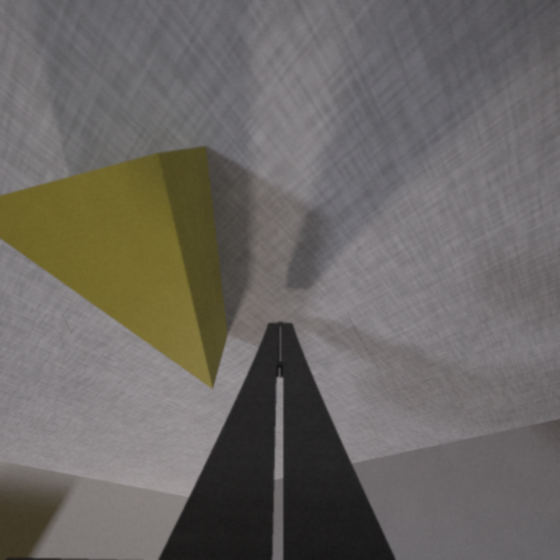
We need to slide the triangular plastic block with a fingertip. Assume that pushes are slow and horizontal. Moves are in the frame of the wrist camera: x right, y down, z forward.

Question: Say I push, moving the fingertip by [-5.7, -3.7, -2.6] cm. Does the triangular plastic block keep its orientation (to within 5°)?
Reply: No.

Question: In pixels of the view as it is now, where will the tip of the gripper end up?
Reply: [140, 252]

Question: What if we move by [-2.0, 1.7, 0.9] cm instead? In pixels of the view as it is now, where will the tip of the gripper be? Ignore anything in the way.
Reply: [246, 354]

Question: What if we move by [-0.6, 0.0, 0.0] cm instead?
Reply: [268, 327]

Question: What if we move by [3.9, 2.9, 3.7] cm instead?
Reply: [333, 356]
